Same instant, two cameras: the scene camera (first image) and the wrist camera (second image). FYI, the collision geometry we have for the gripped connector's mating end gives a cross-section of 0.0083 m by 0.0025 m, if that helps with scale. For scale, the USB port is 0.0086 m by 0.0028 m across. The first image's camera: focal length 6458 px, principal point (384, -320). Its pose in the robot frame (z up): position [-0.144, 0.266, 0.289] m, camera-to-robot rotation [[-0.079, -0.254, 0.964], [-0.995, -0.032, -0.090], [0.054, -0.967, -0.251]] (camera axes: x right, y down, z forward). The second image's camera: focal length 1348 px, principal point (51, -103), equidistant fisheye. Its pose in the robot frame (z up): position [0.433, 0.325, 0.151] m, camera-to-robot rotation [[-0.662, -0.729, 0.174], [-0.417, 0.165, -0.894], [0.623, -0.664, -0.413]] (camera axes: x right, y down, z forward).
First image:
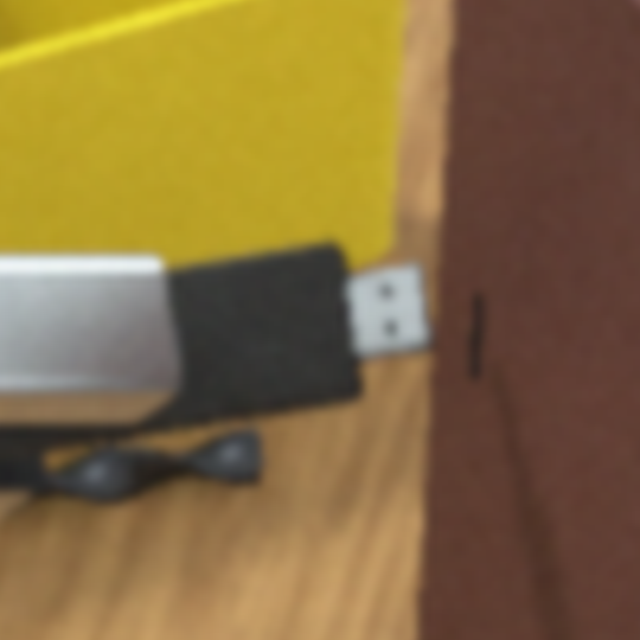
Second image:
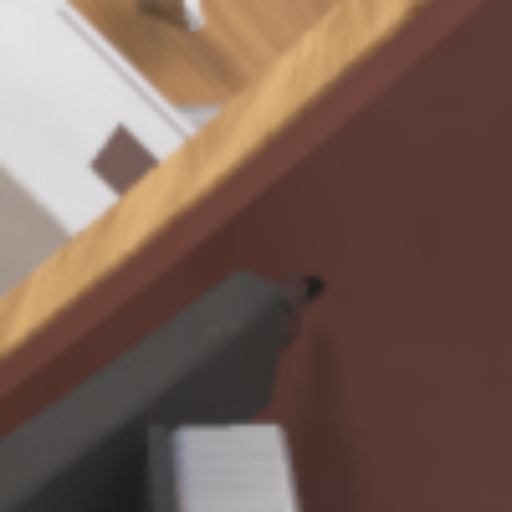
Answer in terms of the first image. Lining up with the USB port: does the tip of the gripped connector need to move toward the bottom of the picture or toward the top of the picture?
Down

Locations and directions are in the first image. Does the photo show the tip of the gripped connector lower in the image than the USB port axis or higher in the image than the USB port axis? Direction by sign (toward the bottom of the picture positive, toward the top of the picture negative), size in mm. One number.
-2.9

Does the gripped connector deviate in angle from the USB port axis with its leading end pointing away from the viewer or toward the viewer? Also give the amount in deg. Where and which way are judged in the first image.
27° toward

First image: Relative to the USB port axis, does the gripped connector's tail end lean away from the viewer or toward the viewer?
Away

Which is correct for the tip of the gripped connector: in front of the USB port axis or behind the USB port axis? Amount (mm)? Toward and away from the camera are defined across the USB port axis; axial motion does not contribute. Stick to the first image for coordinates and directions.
0.6 mm behind

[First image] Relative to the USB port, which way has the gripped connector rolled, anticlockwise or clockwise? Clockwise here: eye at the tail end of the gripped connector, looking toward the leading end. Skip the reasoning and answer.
Anticlockwise

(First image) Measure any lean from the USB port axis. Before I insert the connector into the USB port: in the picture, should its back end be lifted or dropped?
Lifted

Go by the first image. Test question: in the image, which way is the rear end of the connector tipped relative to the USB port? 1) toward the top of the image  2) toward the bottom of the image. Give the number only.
2
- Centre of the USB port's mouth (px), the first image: (476, 336)
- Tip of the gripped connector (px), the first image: (426, 307)
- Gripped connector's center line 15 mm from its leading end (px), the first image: (266, 334)
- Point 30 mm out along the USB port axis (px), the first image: (162, 358)
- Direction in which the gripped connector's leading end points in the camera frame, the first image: [0.98, -0.17, -0.12]
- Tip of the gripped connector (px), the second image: (294, 305)
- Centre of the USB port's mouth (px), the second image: (291, 302)
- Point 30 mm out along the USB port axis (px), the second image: (257, 506)
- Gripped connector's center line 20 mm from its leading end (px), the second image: (175, 401)
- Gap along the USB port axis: 4.4 mm
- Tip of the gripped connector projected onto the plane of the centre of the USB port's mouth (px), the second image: (298, 279)
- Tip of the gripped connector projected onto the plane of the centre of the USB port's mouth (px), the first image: (472, 304)
